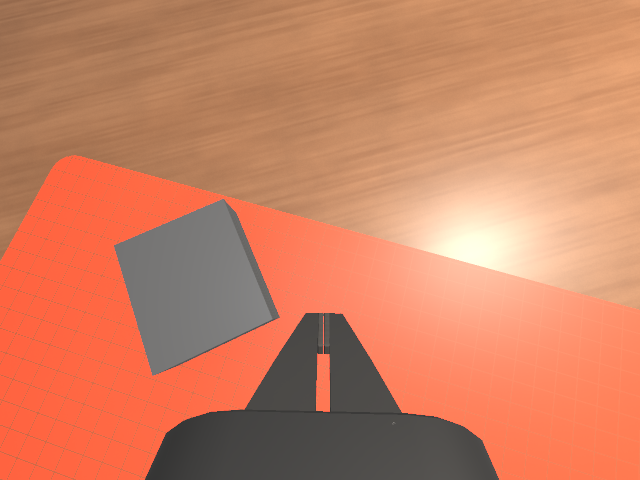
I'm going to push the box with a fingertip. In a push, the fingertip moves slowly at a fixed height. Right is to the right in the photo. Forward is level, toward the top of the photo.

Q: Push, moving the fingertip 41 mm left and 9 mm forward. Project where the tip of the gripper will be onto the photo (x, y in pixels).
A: (240, 296)

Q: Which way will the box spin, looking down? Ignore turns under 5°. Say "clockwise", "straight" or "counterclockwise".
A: clockwise

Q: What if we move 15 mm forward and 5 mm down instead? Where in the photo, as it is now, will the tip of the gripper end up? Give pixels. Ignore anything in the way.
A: (323, 285)
